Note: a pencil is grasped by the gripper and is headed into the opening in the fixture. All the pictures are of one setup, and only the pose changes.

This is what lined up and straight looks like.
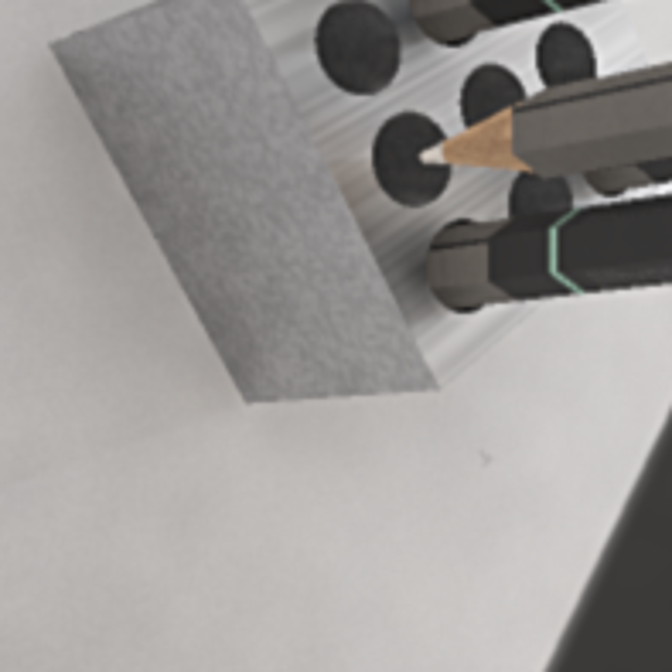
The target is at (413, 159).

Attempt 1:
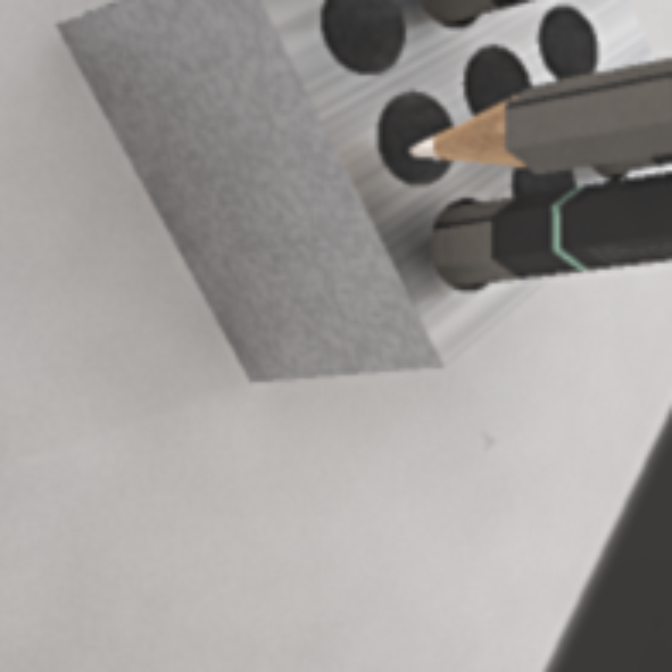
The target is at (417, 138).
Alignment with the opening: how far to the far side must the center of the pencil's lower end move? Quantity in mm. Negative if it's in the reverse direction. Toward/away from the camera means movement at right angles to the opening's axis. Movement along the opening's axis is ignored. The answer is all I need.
3.0

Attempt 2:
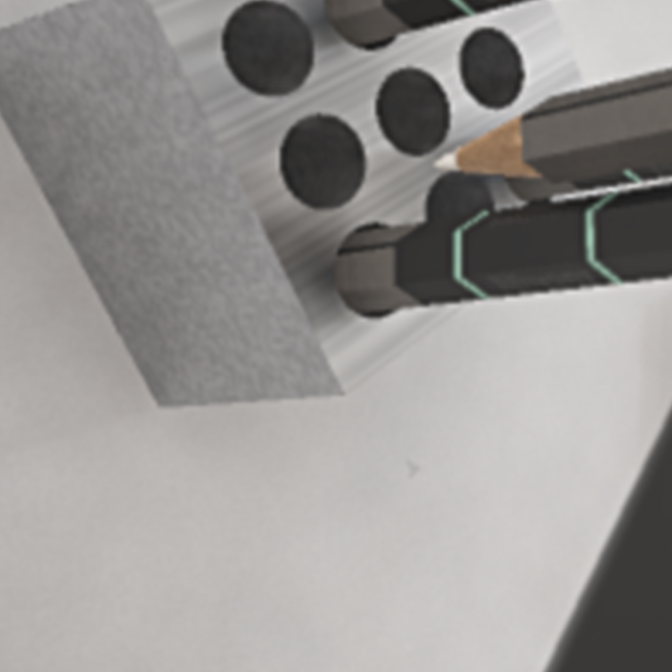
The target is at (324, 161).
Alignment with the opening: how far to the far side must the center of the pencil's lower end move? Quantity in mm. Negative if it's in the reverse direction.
-8.1

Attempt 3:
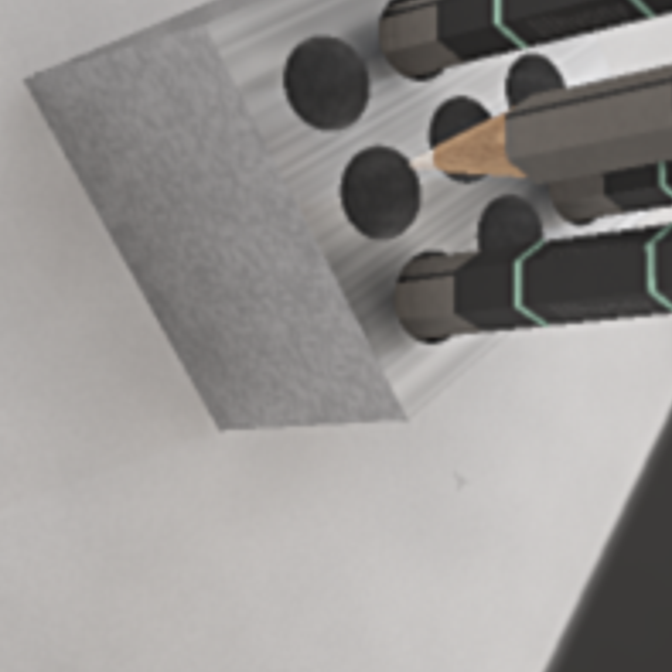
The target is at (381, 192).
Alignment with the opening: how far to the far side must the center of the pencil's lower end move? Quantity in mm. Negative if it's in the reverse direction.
1.7

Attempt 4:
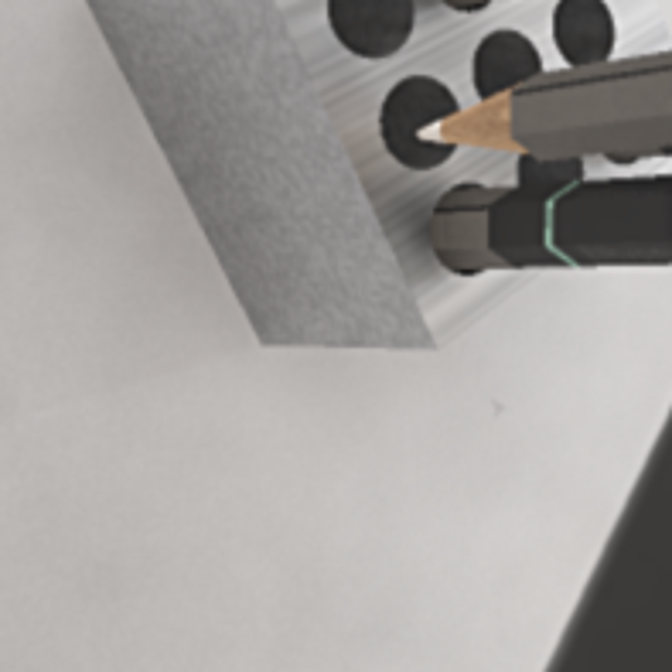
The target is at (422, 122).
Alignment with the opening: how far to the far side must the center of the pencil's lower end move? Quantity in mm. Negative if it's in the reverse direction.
2.1

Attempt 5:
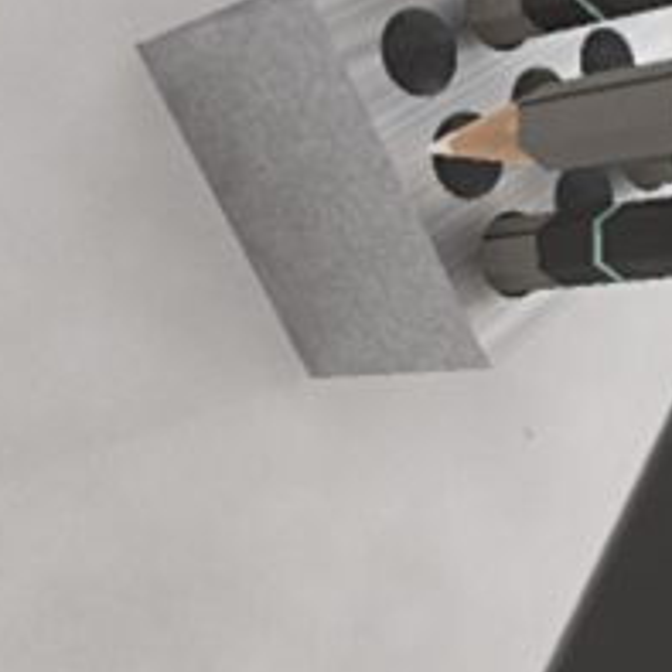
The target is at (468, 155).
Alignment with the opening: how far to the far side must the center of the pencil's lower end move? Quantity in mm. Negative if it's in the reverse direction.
11.6

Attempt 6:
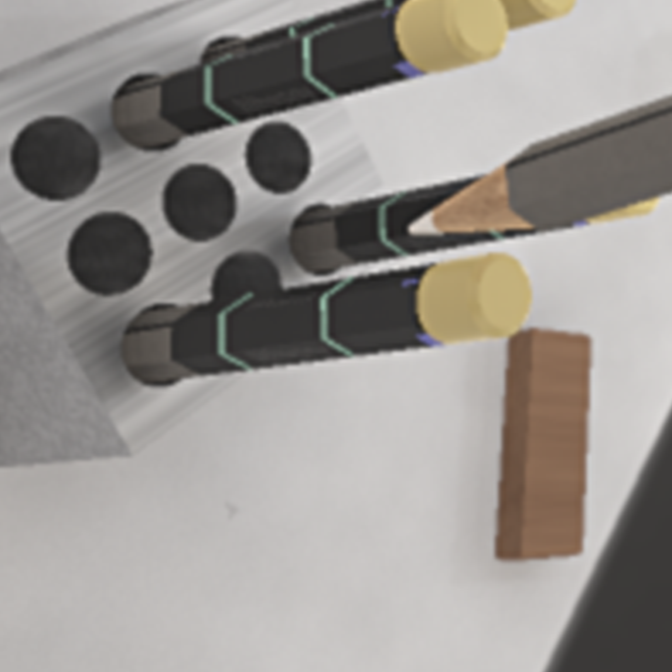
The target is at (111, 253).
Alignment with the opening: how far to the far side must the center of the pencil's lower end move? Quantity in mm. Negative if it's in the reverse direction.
1.5

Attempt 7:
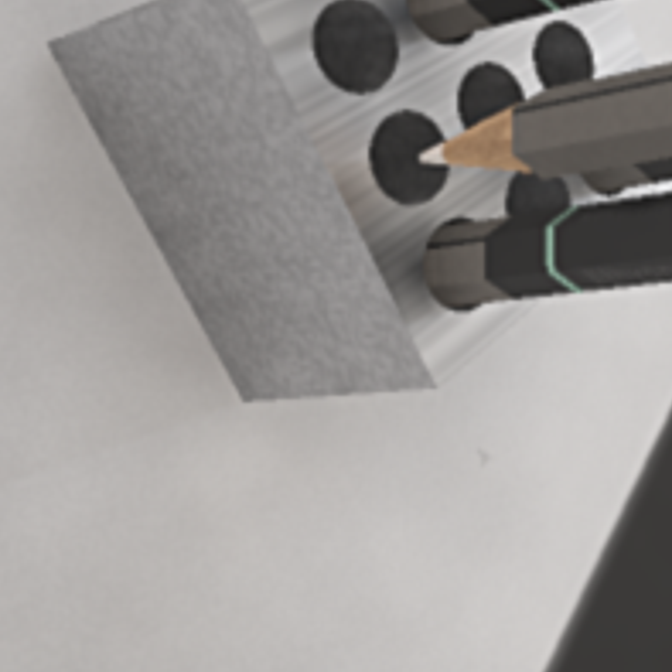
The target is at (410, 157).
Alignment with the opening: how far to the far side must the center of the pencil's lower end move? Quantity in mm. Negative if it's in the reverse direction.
0.1
